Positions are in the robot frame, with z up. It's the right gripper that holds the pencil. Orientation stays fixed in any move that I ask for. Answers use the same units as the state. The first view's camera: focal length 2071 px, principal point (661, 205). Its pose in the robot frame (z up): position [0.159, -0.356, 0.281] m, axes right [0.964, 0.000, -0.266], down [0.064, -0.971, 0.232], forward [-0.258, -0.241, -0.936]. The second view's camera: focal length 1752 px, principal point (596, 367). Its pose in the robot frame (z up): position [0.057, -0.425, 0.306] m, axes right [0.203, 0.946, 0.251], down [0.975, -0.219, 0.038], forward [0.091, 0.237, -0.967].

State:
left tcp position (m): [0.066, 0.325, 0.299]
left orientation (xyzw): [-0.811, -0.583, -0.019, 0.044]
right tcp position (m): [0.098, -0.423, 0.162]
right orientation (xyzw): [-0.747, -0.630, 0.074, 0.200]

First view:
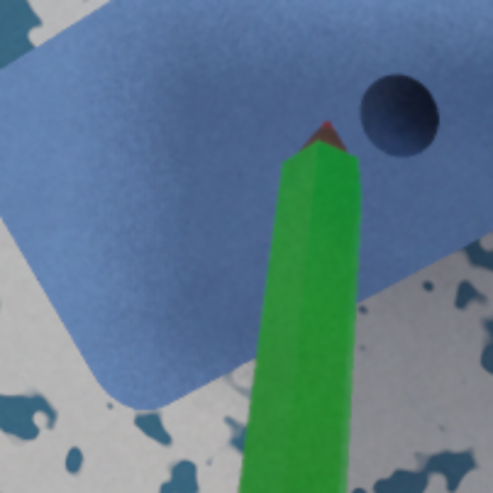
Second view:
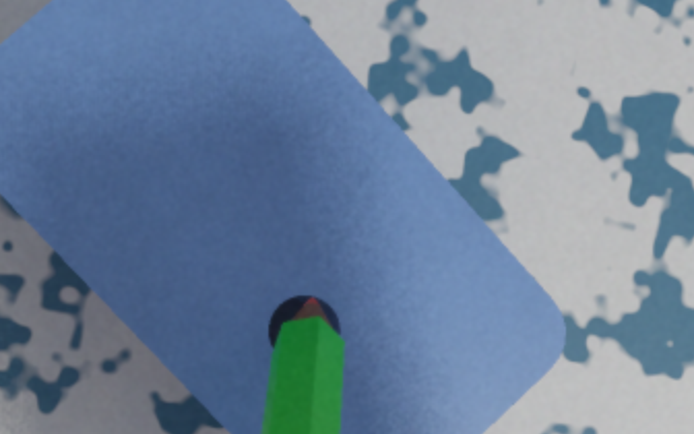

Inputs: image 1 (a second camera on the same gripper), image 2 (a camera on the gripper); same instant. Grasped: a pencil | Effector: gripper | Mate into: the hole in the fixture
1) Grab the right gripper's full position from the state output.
[0.098, -0.423, 0.162]
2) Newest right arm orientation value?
[-0.747, -0.630, 0.074, 0.200]
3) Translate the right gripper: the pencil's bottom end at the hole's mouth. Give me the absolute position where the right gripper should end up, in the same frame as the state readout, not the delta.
[0.102, -0.424, 0.151]
